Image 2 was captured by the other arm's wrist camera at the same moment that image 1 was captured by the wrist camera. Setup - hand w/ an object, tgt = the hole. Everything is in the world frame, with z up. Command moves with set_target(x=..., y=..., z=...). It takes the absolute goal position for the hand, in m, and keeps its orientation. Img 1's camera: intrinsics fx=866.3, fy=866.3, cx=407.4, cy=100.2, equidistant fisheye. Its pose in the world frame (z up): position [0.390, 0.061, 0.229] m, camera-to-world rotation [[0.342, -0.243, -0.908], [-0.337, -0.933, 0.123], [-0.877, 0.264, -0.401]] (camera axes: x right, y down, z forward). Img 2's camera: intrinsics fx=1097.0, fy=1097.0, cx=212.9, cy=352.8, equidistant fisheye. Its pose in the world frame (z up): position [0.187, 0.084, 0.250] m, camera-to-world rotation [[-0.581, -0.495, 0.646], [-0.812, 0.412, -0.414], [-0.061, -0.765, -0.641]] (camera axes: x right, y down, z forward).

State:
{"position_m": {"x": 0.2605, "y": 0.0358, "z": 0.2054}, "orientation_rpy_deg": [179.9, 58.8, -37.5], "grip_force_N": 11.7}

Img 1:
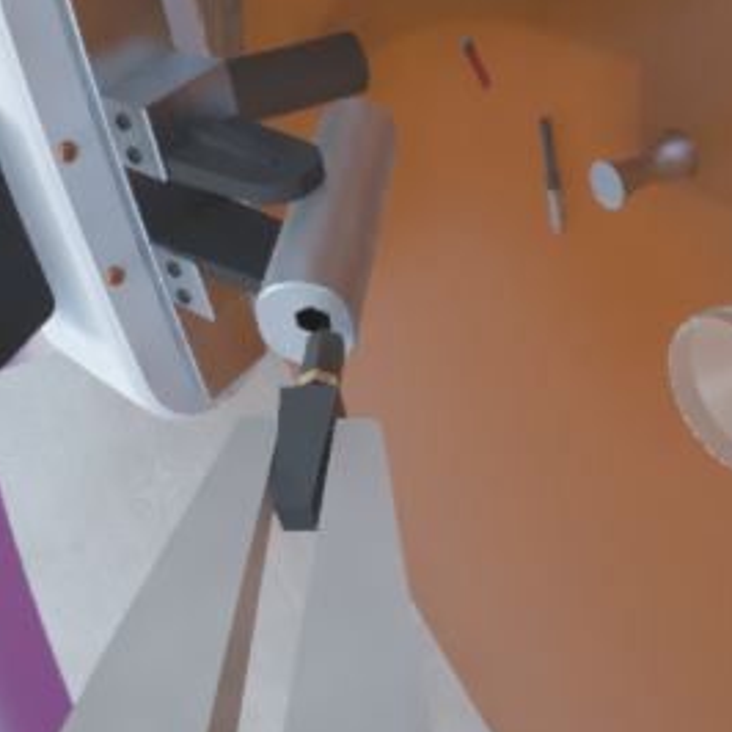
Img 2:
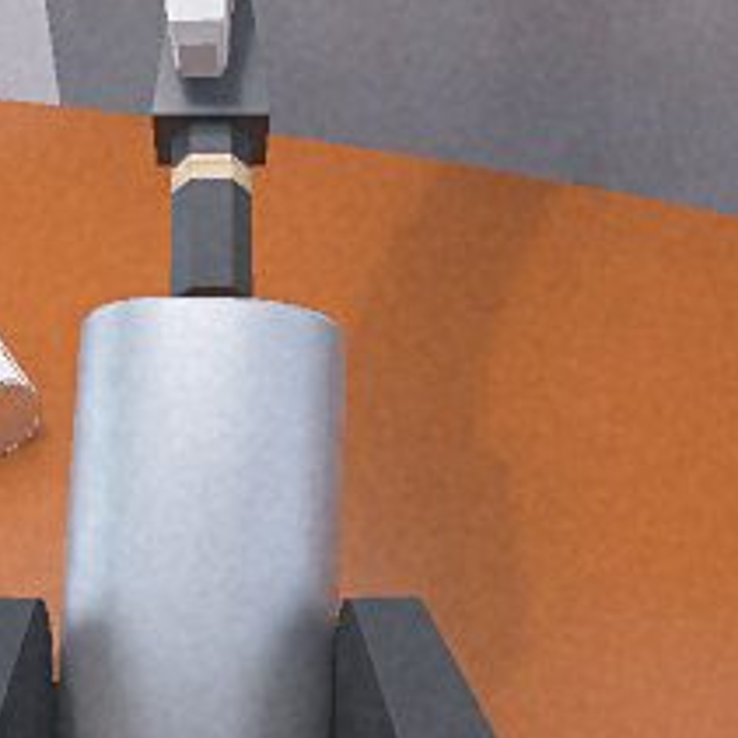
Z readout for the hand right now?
0.2054 m

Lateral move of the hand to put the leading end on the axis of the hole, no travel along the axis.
set_target(x=0.2598, y=0.0376, z=0.2079)
